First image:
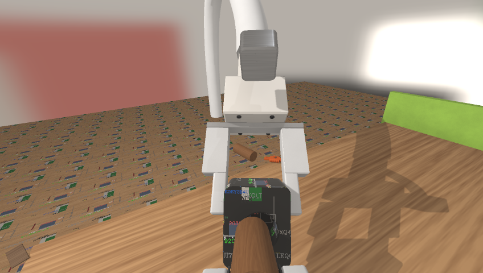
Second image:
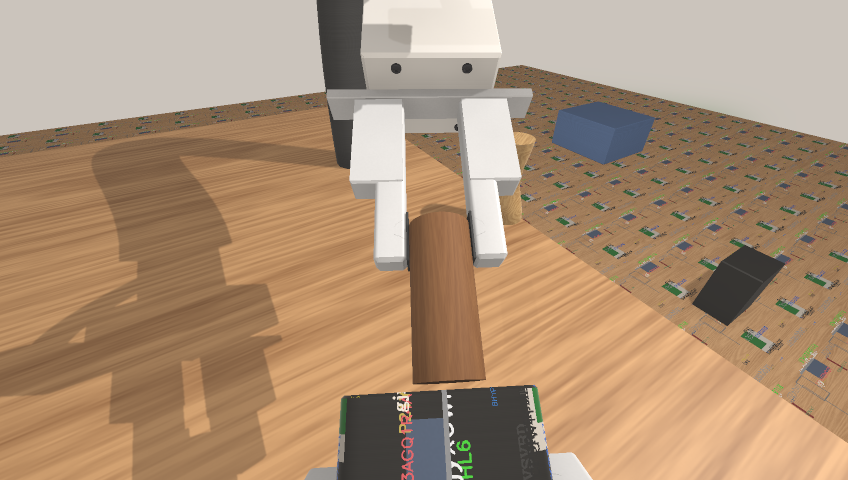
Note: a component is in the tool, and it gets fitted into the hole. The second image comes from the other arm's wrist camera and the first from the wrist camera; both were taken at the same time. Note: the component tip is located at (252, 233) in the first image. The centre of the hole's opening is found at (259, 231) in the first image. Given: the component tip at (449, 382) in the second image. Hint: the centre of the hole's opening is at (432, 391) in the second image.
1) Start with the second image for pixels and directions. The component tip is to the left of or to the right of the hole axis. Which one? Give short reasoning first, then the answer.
Tip at (449, 382), hole at (432, 391)
Gap along the axis ≈ 2.6 mm
Pushed straight in, it lands at (449, 390)
Its miss has a component of 17.2 px right
Scale that way ≈ 2.85 px/mm
Offset = 17.2 / 2.85 = 6.0 mm
Final answer: Right
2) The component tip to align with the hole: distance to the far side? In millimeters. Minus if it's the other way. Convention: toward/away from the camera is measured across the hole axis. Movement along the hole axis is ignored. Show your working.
The second image: tip at (449, 382), hole at (432, 391)
The first image: tip at (252, 233), hole at (259, 231)
Let g be the gap along the axis, d the offset away from the second image's camera, and s the offset to the right in the second image
s ≈ 6.0 mm
In the second image it looks 2.6 mm out along the axis: 1.0 g = 2.6
In the first image it looks 0.6 mm out along the axis: 0.41 g + 0.9 d - 0.14 s = 0.6
Solving: g = 2.6 mm, d = 0.4 mm
Final answer: -0.4
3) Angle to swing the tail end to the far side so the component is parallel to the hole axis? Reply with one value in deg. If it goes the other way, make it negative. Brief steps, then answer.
Tip at (449, 382)
50 mm back along its center line: (440, 251)
If it were straight, that would be at (440, 251)
The difference has a component of 0.4 px to the far side
At about 0.9 px/mm, that's 0.4 / 0.9 = 0.4 mm
Its tail end leans asin(0.4 / 50) = 0° that way
Final answer: 0
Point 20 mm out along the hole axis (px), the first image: (261, 245)
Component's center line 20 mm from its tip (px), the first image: (253, 248)
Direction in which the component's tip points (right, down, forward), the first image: [0.00, 0.04, 1.00]
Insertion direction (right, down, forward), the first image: [0.00, 0.05, 1.00]
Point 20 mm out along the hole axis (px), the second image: (429, 332)
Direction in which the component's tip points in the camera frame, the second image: [0.05, 0.90, -0.43]
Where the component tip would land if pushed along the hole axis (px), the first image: (252, 232)
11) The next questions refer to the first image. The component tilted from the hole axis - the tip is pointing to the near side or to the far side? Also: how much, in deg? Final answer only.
1 degree to the near side
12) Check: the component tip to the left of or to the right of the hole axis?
Left
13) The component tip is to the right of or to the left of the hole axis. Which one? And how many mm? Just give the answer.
6.0 mm left
